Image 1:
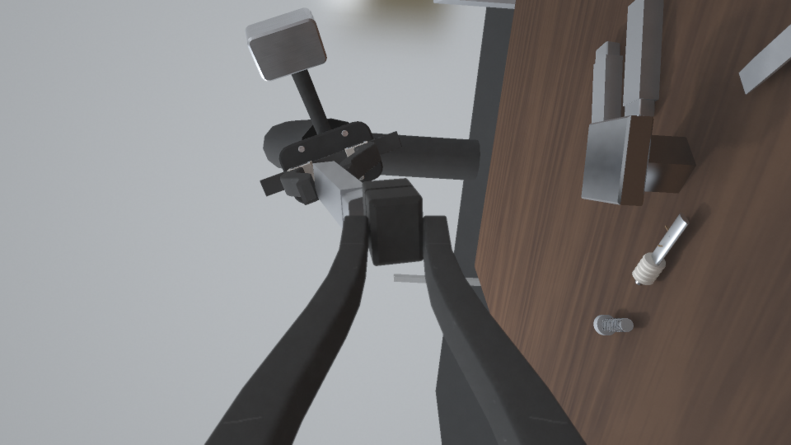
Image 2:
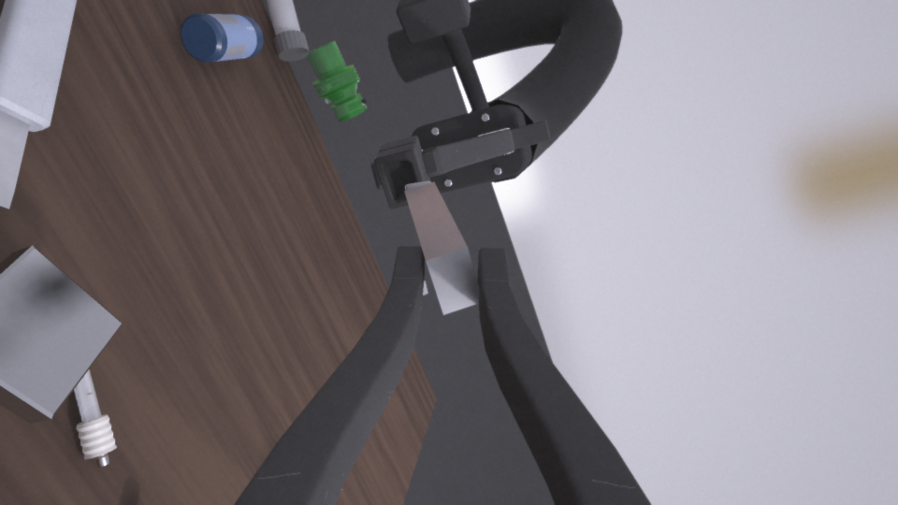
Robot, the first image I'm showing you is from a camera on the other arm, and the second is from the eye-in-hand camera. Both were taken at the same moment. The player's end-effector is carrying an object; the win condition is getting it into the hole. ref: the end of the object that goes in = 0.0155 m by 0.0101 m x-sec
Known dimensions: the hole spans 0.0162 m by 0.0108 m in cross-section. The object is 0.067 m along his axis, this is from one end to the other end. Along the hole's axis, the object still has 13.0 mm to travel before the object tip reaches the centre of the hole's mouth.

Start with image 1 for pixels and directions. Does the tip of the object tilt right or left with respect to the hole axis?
Right
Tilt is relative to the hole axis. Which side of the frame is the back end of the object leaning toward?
Left
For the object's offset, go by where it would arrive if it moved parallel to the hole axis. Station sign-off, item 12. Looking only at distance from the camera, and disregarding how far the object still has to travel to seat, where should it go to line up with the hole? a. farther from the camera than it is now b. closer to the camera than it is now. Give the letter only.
b
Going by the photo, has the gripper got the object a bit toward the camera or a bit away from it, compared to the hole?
A bit away from the camera, 3 mm.
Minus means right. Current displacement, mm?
9 mm
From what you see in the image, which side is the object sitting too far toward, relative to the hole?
The left
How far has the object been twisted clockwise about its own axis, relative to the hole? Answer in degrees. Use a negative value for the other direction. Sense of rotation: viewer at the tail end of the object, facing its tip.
0
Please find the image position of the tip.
(361, 214)
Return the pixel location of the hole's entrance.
(386, 209)
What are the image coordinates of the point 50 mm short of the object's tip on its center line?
(332, 185)
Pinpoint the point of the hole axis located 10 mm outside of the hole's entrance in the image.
(382, 201)
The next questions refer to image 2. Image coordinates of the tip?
(422, 199)
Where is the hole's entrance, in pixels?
(401, 180)
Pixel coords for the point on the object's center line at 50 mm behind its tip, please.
(444, 254)
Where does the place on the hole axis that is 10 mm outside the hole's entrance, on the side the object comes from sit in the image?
(398, 188)
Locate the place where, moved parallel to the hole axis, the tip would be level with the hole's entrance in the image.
(424, 188)
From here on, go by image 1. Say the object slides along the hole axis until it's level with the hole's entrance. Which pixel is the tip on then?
(365, 226)
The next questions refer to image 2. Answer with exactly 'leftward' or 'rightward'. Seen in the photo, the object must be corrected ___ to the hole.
leftward
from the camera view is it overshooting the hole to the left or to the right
to the right
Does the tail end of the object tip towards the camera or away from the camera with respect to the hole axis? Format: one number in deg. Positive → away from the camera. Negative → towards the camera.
-5
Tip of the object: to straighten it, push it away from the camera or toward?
Toward
